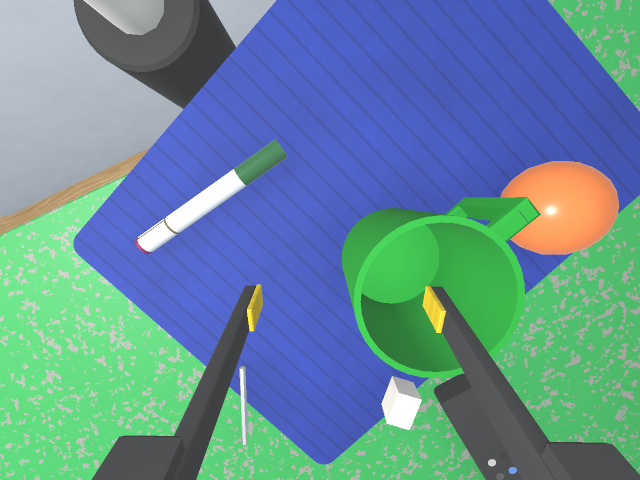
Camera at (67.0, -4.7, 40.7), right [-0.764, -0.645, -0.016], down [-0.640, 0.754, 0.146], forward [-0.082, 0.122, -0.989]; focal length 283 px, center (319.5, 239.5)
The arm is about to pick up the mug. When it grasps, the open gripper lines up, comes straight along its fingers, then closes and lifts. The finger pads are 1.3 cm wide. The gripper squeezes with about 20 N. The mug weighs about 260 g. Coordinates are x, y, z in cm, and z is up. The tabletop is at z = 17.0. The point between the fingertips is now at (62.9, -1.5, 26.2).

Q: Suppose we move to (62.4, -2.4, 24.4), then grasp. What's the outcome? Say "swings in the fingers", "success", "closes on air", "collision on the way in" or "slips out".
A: success

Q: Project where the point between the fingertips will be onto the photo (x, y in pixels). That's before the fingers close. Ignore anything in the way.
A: (357, 279)

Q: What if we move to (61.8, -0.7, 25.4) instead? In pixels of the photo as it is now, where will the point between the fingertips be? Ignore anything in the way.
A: (347, 312)

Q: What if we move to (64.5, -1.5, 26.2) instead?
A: (320, 276)

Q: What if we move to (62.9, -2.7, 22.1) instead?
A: (351, 260)

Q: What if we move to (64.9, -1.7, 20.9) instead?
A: (319, 250)

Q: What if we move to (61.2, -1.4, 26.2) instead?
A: (366, 317)

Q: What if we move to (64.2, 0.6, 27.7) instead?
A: (297, 319)

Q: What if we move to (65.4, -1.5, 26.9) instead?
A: (306, 268)
